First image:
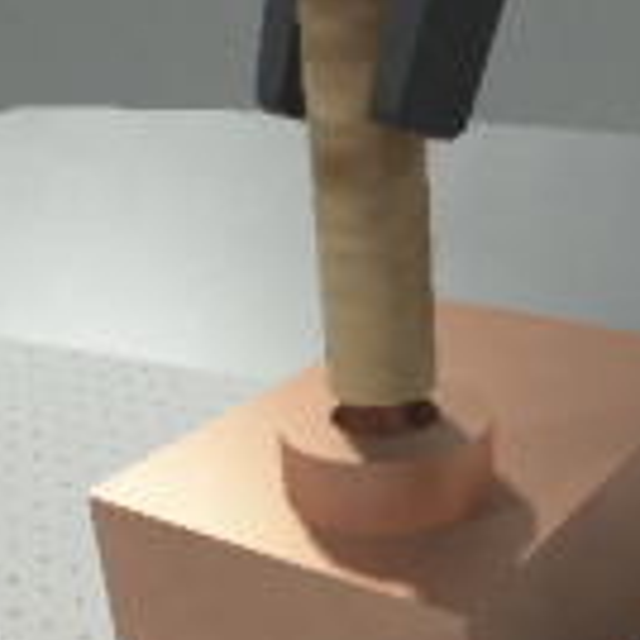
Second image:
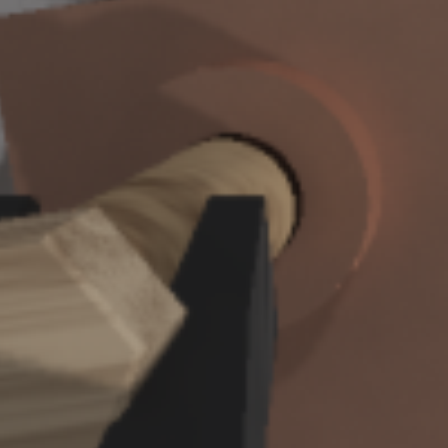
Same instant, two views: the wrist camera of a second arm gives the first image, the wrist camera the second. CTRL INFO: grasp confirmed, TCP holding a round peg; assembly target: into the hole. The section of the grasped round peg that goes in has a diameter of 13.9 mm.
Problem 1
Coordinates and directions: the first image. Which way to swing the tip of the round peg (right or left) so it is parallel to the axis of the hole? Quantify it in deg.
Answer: 0°
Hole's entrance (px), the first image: (385, 414)
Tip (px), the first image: (382, 384)
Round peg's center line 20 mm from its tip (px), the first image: (373, 232)
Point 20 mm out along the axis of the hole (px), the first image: (375, 264)
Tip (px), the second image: (223, 208)
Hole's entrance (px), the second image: (232, 202)
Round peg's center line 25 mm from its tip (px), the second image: (160, 254)
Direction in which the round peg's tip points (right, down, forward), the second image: [0.00, -0.10, 0.99]
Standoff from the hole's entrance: 4.1 mm
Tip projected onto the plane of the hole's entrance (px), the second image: (232, 202)
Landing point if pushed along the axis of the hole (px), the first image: (384, 414)
